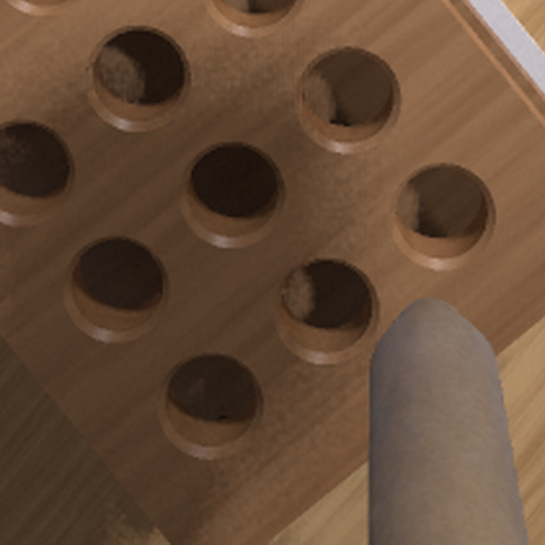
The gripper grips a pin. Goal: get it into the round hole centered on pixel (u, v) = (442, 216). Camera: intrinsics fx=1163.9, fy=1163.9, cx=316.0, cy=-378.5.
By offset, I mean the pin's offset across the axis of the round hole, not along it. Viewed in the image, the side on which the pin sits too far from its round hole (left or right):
Left
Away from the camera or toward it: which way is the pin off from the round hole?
toward
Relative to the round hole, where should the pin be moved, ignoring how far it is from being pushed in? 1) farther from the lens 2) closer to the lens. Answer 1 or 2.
1
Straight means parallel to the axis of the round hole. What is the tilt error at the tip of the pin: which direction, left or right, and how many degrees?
Right, 2°
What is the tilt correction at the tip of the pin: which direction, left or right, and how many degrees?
Left, 2°
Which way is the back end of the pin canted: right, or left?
It's canted left.
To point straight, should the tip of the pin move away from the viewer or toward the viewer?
toward
